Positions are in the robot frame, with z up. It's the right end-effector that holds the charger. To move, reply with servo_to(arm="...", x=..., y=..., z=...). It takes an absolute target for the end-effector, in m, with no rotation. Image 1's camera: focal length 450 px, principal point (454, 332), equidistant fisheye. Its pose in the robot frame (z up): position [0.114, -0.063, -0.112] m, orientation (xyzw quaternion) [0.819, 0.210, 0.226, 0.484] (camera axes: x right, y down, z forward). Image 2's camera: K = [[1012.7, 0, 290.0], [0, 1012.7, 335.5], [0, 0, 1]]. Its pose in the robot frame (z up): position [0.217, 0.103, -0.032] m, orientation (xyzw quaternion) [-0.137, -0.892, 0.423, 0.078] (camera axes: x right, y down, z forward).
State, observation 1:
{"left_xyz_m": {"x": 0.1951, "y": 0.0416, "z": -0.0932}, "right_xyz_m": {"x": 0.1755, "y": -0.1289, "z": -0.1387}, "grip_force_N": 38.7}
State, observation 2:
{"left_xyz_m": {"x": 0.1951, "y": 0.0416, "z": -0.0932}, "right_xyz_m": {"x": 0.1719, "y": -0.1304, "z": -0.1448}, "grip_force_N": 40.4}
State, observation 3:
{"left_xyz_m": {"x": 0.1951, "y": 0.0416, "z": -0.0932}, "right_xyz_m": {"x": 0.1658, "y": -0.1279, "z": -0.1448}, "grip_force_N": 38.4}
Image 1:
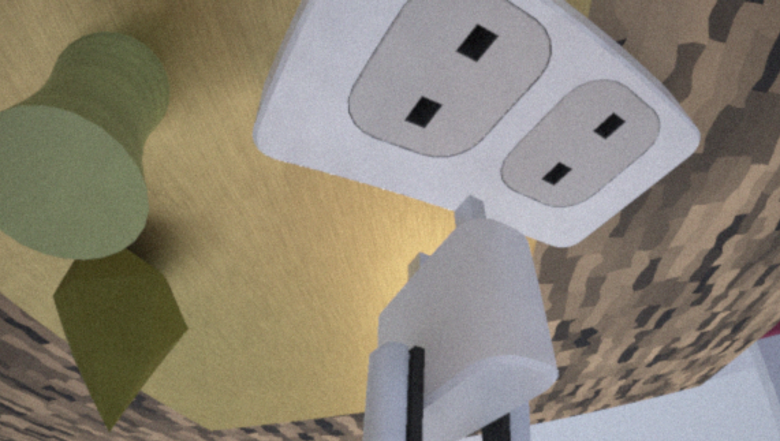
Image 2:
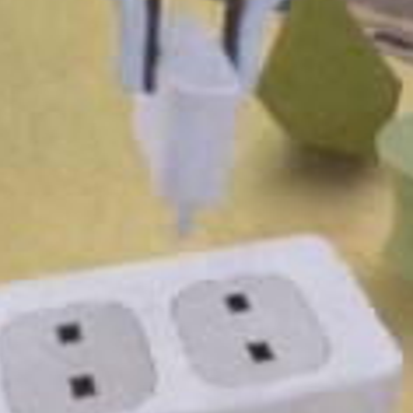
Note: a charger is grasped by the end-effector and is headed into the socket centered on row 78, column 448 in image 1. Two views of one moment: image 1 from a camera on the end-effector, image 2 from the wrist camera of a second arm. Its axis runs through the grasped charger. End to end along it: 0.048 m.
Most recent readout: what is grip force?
38.4 N

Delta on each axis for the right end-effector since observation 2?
{"x": -0.0061, "y": 0.0025, "z": 0.0000}

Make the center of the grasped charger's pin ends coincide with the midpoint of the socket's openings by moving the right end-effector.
servo_to(arm="right", x=0.1520, y=-0.0990, z=-0.1655)

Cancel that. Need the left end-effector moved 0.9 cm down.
servo_to(arm="left", x=0.1951, y=0.0416, z=-0.1022)
